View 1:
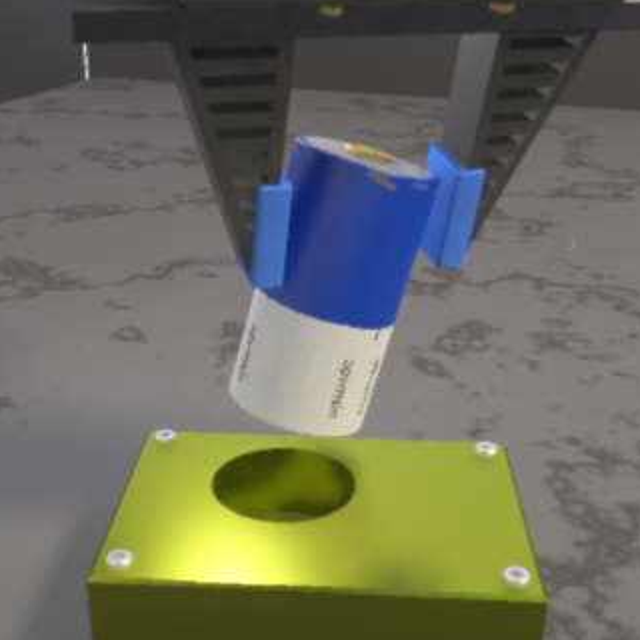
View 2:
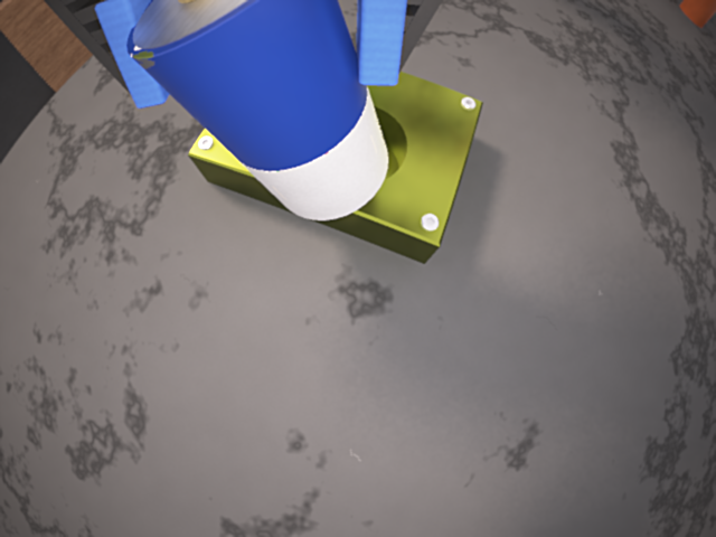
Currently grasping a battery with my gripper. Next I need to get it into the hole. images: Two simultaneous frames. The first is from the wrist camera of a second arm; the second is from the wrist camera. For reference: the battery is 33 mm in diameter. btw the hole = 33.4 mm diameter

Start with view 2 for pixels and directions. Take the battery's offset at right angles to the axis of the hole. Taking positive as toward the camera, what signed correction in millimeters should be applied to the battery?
-15.8 mm
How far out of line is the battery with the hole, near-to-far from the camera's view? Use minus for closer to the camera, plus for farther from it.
-15.8 mm
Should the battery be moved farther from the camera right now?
Yes
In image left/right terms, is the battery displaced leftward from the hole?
Yes
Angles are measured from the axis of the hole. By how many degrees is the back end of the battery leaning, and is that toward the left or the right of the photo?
15°, toward the left.
